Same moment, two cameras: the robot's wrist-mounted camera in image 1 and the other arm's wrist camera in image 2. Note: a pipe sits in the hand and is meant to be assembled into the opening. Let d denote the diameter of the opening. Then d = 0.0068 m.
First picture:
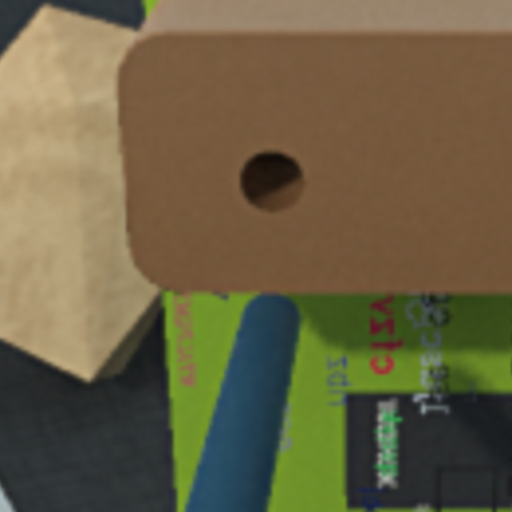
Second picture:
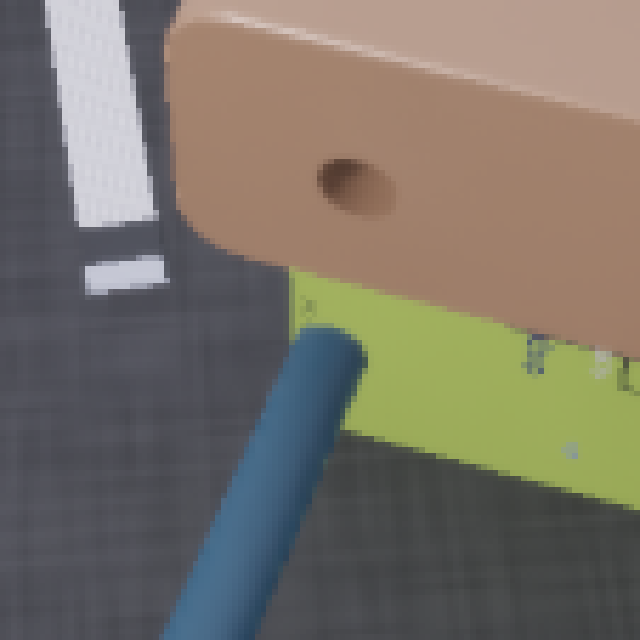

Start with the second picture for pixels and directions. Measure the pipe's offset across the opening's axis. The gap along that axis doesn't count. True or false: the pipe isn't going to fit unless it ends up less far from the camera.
True
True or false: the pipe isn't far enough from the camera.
False
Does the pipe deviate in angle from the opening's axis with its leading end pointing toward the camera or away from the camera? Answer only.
Away
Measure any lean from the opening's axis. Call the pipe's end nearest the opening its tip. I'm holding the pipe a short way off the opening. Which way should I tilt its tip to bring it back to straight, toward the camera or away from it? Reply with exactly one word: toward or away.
toward
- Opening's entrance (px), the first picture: (272,181)
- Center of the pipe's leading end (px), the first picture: (271,320)
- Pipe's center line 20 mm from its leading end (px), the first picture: (254,394)
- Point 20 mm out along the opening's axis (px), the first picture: (255,254)
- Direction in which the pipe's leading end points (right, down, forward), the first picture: [0.00, -0.30, 0.95]
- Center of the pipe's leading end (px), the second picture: (331,351)
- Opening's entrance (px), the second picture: (358,188)
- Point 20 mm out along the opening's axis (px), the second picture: (275,388)
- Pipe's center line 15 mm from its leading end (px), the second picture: (270,492)
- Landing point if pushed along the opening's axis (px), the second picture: (357,287)
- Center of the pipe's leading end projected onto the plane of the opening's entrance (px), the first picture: (276,294)
